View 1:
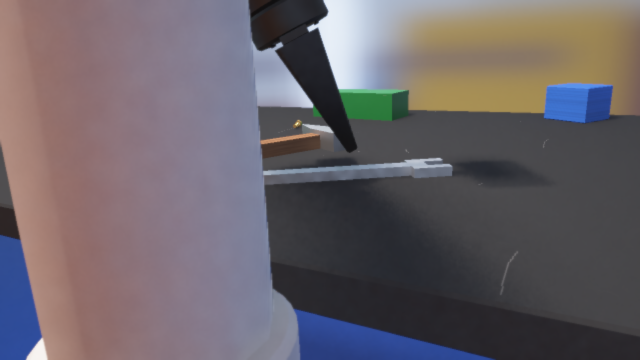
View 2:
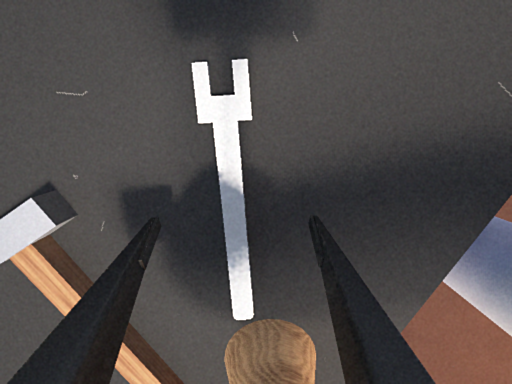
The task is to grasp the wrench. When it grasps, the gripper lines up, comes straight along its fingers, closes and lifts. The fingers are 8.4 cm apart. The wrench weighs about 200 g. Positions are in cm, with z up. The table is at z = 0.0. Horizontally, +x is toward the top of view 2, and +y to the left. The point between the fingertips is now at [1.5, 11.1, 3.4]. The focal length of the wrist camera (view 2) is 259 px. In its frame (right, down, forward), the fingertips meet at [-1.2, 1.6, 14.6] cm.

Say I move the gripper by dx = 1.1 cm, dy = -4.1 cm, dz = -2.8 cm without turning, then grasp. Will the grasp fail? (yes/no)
yes
